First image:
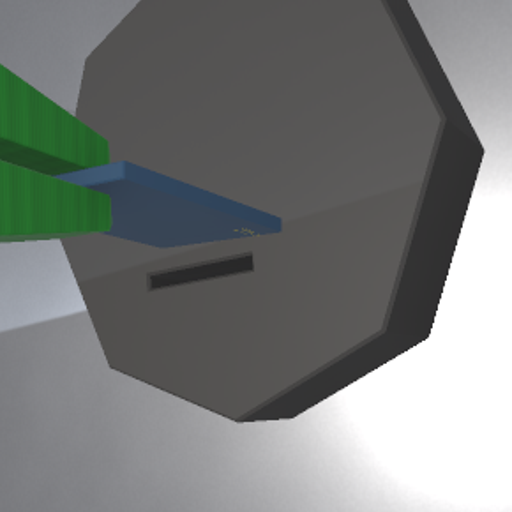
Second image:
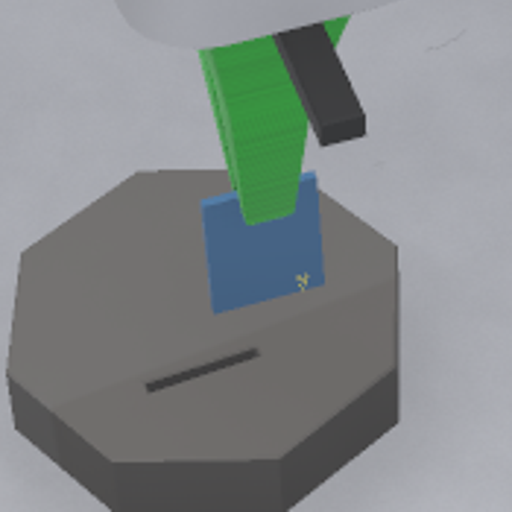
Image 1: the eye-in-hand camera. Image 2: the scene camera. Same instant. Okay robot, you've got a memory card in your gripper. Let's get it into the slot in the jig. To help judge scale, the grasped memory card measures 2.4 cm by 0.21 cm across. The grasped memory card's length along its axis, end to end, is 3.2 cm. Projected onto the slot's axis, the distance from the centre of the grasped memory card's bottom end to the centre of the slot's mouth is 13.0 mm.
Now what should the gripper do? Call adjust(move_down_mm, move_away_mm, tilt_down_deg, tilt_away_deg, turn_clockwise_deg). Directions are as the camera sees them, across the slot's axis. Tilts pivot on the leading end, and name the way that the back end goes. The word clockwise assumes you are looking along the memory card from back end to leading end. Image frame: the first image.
adjust(7.1, 14.5, 1, 0, -4)
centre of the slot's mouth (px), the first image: [197, 272]
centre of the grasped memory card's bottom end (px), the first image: [220, 234]
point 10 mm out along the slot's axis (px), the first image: [159, 265]
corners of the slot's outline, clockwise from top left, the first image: [148, 275], [250, 254], [251, 269], [149, 288]
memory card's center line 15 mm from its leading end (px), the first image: [152, 214]
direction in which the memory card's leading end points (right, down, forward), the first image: [0.48, -0.03, 0.88]
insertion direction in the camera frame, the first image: [0.48, -0.04, 0.88]
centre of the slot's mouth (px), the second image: [202, 368]
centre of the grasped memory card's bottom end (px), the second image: [268, 296]
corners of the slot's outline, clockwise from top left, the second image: [145, 382], [255, 346], [260, 354], [149, 391]
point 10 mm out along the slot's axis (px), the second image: [199, 336]
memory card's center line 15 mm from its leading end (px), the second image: [263, 246]
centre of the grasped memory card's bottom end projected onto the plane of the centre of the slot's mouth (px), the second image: [271, 338]
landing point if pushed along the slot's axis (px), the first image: [267, 247]

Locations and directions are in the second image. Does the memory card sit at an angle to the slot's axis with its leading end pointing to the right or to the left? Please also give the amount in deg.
right, 0.3°
